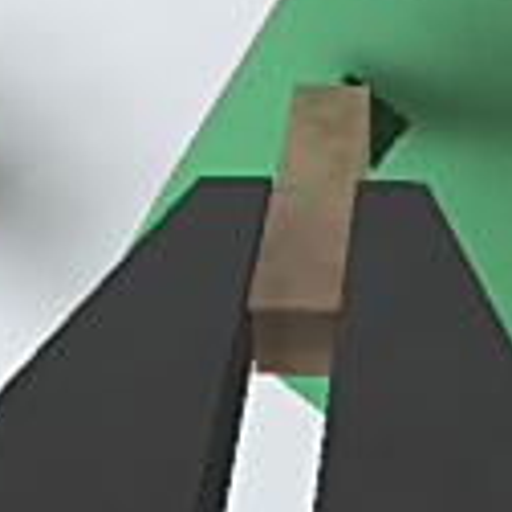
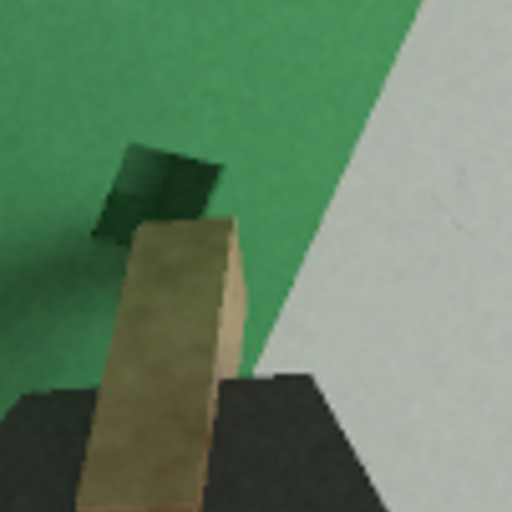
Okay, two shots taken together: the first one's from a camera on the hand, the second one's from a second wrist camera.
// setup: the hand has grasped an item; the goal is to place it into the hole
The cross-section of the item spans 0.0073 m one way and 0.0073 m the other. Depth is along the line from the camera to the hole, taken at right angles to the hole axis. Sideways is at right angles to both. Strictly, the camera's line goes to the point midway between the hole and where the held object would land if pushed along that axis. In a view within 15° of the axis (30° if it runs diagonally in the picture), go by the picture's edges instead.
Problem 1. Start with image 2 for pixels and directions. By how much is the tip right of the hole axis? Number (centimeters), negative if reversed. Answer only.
0.01
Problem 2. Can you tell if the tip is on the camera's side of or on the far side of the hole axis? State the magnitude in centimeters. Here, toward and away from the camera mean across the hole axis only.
far side, 0.34 cm
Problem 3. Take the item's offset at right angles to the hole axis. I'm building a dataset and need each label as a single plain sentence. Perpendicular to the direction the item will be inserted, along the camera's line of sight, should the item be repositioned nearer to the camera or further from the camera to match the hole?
It should be repositioned nearer to the camera.
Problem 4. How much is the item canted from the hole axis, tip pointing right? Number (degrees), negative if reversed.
20
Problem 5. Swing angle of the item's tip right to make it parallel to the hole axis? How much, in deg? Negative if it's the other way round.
-20
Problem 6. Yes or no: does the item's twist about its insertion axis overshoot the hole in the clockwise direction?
No
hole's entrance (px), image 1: (361, 123)
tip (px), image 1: (333, 114)
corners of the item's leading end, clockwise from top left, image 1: (294, 81), (369, 83), (370, 145), (298, 143)
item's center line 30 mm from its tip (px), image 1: (300, 324)
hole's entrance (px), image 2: (158, 202)
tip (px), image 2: (193, 260)
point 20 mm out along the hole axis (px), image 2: (236, 343)
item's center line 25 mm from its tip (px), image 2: (157, 474)
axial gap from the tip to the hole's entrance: 0.41 cm
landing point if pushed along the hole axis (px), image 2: (178, 233)
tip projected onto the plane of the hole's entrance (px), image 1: (351, 94)
